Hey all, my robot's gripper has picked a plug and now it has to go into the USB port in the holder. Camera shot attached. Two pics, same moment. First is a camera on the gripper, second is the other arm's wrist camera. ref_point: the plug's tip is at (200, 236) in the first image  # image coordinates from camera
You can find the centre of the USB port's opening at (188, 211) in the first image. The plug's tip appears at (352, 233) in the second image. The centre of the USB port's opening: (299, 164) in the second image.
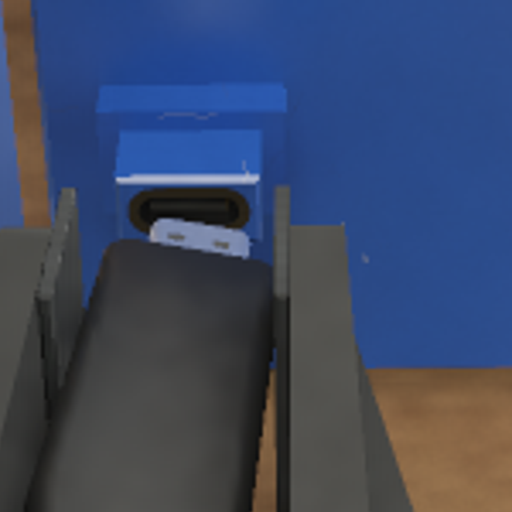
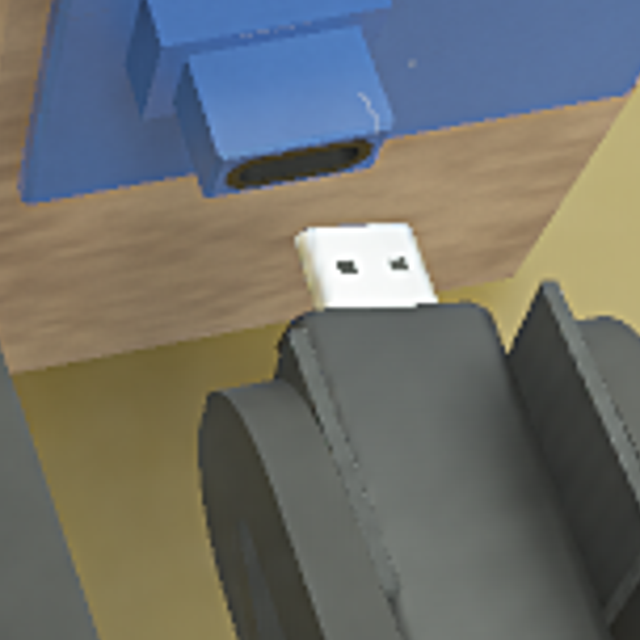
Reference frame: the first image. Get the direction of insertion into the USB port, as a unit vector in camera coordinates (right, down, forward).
[0.00, -0.57, 0.82]
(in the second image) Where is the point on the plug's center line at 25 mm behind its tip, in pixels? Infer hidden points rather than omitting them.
(469, 583)
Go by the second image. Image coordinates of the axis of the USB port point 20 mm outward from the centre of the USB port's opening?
(394, 436)
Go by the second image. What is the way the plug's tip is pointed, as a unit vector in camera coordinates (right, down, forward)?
[-0.14, -0.77, 0.62]
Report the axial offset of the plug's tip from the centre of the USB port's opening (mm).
6.5 mm
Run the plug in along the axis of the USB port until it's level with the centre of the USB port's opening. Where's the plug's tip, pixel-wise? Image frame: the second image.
(322, 149)
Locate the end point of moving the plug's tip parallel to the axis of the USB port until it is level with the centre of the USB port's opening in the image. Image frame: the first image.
(203, 194)
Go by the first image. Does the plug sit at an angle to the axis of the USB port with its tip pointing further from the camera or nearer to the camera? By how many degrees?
Further, 7°
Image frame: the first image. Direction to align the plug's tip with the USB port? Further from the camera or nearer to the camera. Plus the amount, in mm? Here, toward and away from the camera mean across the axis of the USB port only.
Further, 1.8 mm
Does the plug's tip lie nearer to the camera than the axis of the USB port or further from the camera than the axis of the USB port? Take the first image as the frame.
Nearer
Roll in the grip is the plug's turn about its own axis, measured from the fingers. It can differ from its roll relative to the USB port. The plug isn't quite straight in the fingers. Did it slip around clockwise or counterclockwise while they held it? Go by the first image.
It slipped around clockwise, 10 degrees.
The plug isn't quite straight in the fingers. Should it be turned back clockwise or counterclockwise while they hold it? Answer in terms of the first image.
It should be turned back counterclockwise, 10 degrees.
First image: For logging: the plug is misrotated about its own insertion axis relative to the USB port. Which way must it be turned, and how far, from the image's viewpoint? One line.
counterclockwise 9 degrees
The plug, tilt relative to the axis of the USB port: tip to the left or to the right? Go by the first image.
Right
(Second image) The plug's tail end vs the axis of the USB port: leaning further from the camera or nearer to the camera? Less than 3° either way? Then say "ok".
Nearer
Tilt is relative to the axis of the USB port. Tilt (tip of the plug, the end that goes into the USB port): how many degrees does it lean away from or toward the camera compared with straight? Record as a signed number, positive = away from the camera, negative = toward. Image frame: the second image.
8°
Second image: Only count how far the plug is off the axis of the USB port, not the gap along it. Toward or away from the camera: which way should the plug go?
Away from the camera
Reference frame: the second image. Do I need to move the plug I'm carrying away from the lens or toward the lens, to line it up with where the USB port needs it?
I need to move it away from the lens.
